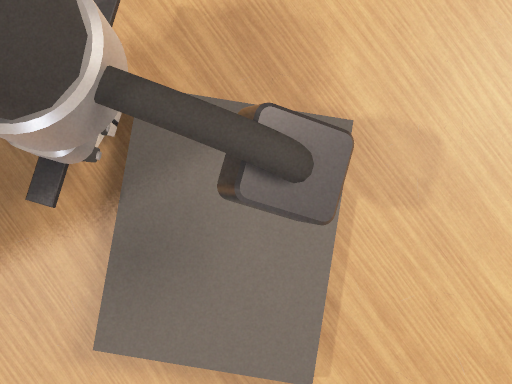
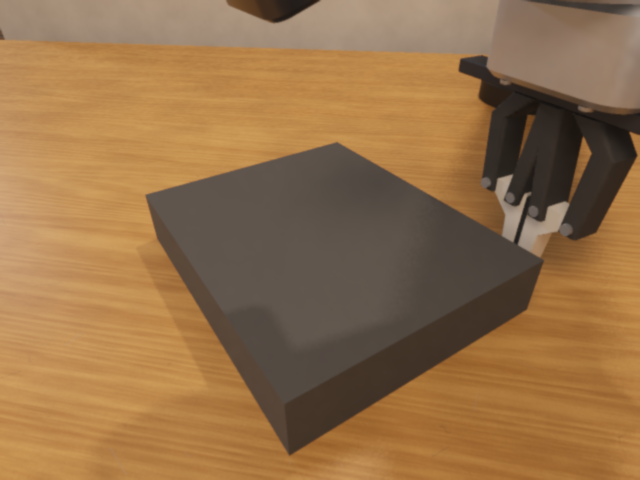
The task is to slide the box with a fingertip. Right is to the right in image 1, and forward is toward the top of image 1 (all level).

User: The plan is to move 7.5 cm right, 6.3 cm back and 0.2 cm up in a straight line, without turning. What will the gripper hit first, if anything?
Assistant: The box
